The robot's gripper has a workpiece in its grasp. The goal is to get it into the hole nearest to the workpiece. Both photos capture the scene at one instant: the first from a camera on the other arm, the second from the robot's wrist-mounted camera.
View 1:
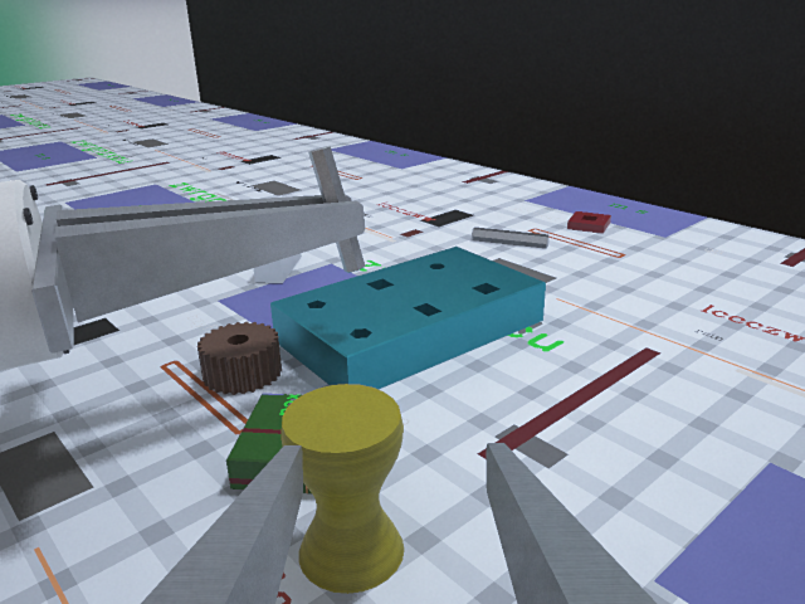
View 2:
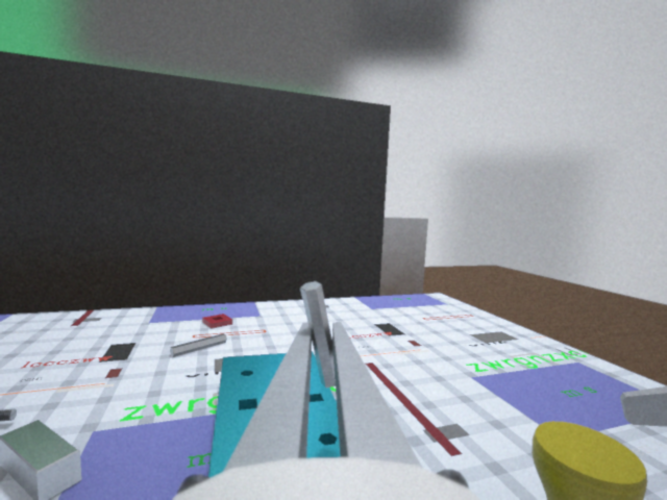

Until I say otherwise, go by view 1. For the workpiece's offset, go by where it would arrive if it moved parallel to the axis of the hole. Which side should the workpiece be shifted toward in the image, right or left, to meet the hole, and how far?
Right, 0.8 mm

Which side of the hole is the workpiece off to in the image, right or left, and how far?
Left, 0.8 mm

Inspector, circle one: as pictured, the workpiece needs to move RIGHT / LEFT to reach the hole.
Right

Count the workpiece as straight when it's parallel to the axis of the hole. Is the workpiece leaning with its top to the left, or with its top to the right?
Top to the left

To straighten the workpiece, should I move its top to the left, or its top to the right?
Top to the right

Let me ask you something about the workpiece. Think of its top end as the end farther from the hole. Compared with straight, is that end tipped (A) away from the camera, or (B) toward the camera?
A

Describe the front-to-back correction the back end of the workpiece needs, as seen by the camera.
Leaning toward the camera

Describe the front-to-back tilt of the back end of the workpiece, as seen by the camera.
Leaning away from the camera
